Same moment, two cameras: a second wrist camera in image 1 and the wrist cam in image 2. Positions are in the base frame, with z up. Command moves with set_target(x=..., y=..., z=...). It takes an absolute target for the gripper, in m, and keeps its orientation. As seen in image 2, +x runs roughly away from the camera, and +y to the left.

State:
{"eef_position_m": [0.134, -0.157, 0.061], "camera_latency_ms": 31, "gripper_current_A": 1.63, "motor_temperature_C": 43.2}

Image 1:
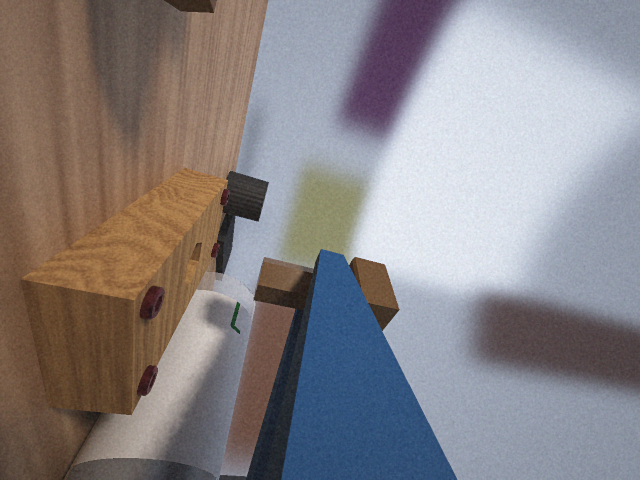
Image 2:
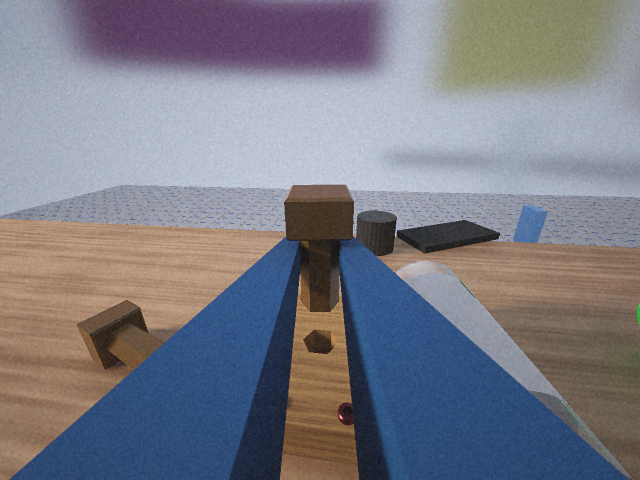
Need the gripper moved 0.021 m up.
set_target(x=0.134, y=-0.157, z=0.082)
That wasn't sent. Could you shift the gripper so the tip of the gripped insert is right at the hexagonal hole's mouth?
set_target(x=0.134, y=-0.157, z=0.039)
